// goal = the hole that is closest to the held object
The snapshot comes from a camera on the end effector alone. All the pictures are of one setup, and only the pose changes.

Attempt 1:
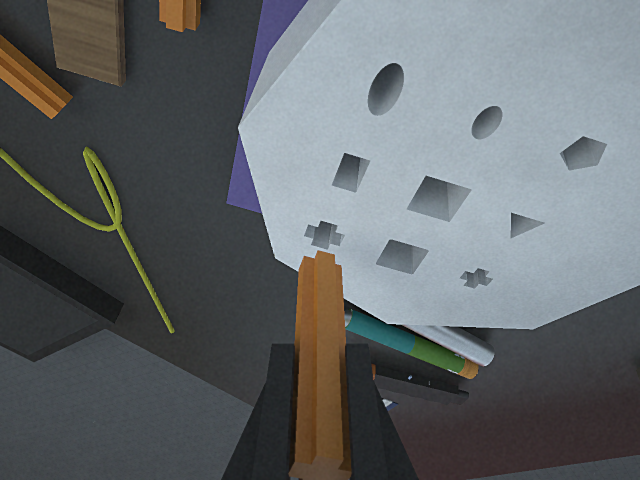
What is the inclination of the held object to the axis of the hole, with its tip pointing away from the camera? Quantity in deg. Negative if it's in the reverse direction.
13

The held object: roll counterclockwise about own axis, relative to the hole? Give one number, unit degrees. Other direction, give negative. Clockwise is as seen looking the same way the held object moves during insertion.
-2

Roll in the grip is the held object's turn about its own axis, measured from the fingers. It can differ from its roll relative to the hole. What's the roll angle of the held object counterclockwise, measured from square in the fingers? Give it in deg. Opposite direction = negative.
-18

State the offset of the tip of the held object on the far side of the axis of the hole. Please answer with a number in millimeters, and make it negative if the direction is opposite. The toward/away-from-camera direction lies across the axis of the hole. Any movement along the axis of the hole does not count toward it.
-1.6
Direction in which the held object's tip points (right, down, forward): [0.00, -0.58, 0.82]

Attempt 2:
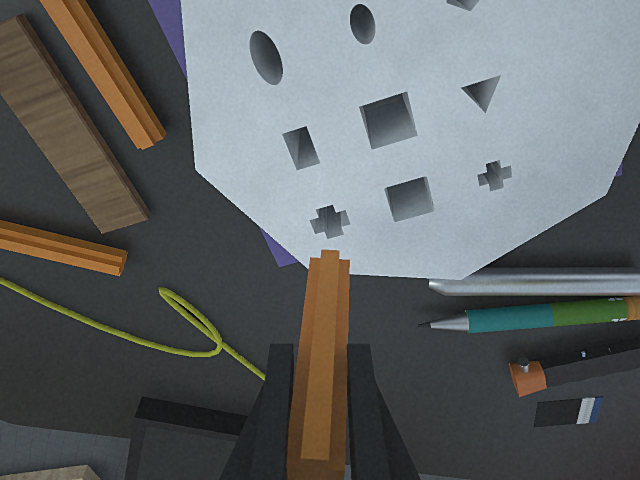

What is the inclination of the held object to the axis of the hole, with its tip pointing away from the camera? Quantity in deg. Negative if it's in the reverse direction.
-1

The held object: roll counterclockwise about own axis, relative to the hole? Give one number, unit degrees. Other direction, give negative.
-20

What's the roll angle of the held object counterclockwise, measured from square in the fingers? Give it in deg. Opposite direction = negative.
-2

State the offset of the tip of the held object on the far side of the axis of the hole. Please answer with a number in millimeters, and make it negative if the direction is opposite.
2.2
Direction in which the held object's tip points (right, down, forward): [0.06, -0.60, 0.80]

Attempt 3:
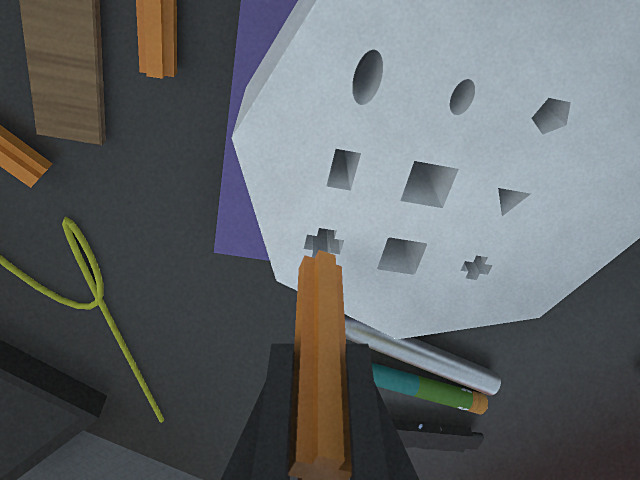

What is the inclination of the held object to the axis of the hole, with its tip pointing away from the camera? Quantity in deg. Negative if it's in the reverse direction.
0

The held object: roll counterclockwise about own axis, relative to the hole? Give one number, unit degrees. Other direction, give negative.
-9

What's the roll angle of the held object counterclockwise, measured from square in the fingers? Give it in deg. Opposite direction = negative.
-20

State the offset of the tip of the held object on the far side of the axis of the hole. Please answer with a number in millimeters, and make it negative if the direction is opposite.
-1.7
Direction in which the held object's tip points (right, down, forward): [0.00, -0.58, 0.82]

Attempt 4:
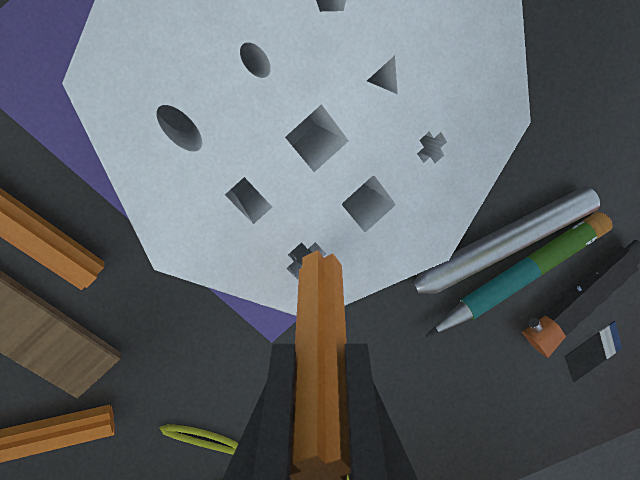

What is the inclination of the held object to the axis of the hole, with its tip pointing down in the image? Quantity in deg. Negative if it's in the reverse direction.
-13

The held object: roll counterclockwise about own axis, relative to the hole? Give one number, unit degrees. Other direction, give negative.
-6

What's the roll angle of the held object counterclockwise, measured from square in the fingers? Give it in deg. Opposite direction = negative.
31

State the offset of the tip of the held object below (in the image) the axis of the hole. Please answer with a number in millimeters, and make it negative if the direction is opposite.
-1.2
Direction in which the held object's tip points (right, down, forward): [0.00, -0.58, 0.82]

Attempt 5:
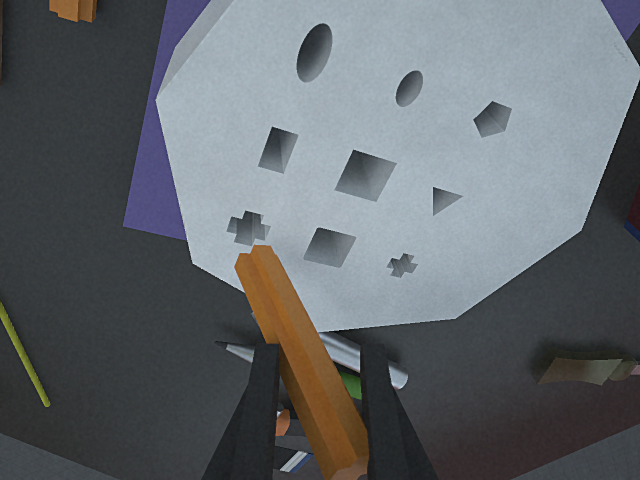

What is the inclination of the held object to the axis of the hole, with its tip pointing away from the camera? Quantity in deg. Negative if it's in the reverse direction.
-5

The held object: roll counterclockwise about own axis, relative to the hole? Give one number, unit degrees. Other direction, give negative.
-2

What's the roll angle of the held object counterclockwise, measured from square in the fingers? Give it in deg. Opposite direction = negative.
-25

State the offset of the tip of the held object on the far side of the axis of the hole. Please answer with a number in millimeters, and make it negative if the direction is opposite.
2.6
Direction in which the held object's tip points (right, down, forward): [-0.40, -0.64, 0.65]

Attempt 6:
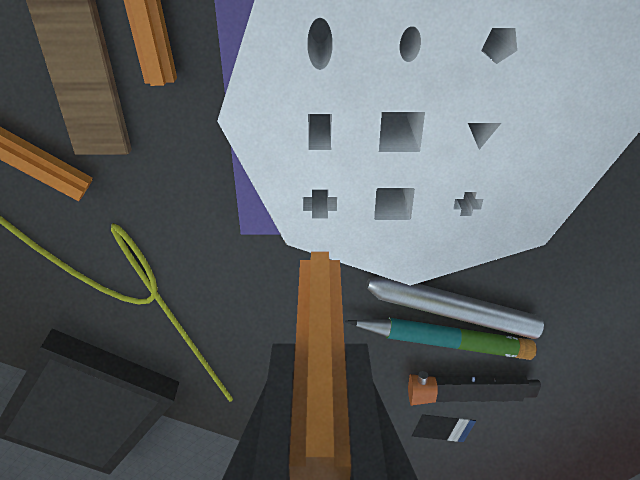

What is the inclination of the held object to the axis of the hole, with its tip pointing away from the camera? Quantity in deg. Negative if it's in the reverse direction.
0

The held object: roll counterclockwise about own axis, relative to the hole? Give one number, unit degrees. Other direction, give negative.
0

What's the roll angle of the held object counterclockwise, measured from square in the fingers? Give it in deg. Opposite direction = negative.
0

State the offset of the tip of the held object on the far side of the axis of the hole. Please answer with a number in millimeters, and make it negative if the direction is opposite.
0.0
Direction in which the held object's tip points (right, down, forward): [0.00, -0.58, 0.82]

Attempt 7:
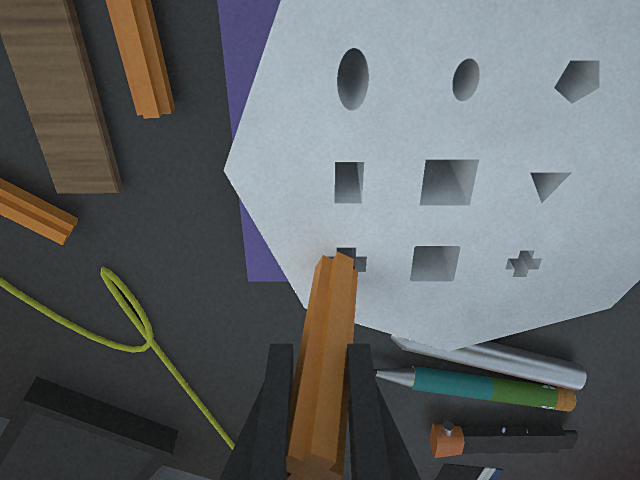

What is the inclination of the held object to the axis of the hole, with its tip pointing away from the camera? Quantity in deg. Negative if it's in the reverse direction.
1

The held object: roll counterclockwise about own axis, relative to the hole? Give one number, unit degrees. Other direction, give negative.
-26

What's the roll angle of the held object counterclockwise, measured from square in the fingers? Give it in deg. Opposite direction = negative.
-26

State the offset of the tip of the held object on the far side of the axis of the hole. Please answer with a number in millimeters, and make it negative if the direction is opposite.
0.8
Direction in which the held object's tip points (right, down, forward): [0.11, -0.56, 0.82]

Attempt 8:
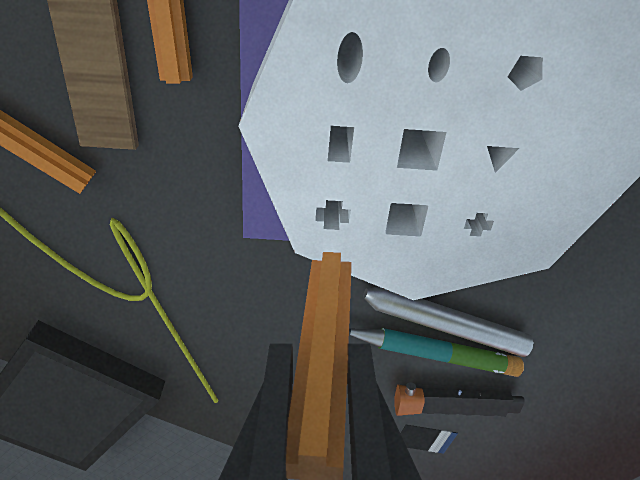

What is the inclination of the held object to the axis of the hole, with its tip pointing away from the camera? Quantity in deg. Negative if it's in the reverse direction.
1

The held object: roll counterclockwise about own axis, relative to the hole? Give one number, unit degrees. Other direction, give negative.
4

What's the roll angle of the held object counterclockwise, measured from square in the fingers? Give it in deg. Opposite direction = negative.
0

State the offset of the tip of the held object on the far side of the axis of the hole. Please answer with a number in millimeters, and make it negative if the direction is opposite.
-2.5
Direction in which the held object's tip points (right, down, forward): [0.08, -0.57, 0.82]
